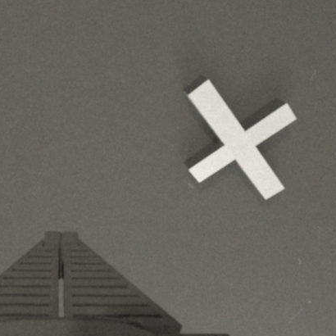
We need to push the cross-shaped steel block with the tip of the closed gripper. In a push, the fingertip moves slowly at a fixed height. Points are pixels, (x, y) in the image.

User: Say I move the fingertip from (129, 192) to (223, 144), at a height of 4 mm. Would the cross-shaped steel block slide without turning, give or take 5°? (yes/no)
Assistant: yes
